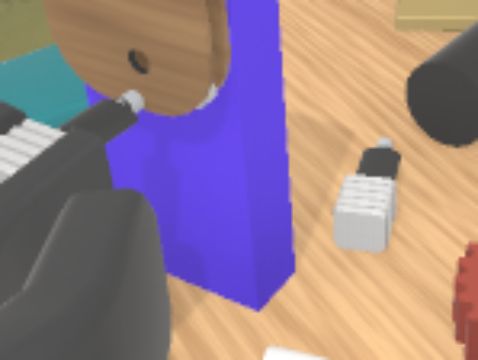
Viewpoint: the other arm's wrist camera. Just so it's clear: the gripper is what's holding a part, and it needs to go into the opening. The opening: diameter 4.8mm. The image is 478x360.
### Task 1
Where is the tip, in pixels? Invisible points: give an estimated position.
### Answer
(135, 99)
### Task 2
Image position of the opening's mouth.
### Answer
(139, 61)
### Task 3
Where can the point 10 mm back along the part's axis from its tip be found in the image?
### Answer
(100, 123)
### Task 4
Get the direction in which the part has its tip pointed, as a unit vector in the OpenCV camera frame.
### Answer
[0.57, -0.50, 0.65]
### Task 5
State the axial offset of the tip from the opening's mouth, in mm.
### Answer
2 mm
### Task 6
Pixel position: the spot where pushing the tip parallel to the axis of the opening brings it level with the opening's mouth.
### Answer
(142, 94)
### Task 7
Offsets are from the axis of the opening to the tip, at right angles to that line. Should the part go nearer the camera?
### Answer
Yes
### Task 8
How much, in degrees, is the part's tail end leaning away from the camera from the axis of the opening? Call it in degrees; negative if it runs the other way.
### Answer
-1
